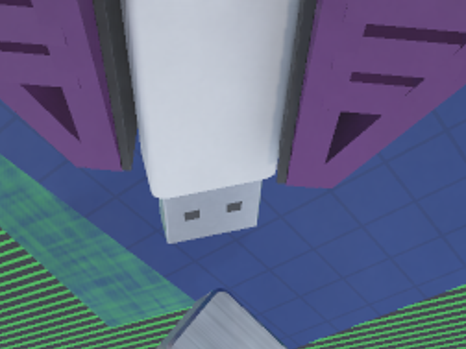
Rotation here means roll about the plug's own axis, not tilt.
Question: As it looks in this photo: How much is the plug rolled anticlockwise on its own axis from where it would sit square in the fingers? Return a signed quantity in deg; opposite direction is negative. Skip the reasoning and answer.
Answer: 18

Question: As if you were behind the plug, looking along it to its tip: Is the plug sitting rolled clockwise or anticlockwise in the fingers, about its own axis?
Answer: anticlockwise
